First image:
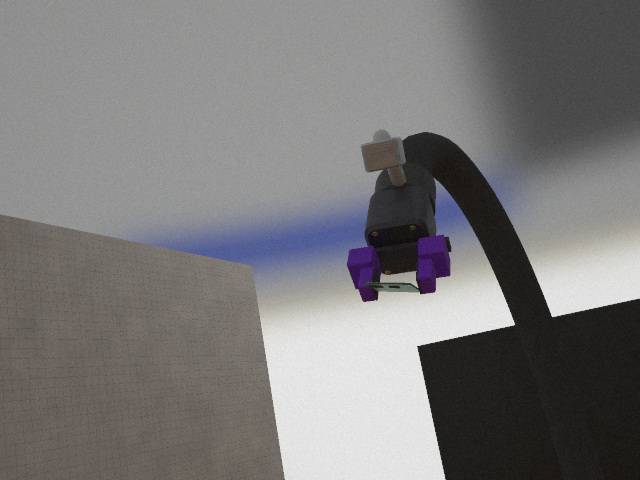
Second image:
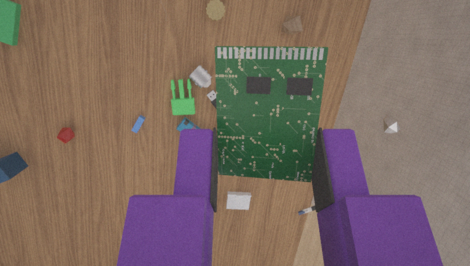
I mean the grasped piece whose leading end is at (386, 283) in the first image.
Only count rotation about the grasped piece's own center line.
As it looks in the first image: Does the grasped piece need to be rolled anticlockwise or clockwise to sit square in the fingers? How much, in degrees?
Anticlockwise, 9 deg
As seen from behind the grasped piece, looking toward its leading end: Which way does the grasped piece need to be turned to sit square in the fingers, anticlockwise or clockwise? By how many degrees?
Clockwise, 9 deg
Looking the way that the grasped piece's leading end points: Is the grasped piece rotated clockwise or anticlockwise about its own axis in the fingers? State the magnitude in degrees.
Anticlockwise, 9 deg
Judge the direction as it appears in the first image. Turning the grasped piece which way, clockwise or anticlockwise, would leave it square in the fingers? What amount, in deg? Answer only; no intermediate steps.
Anticlockwise, 9 deg
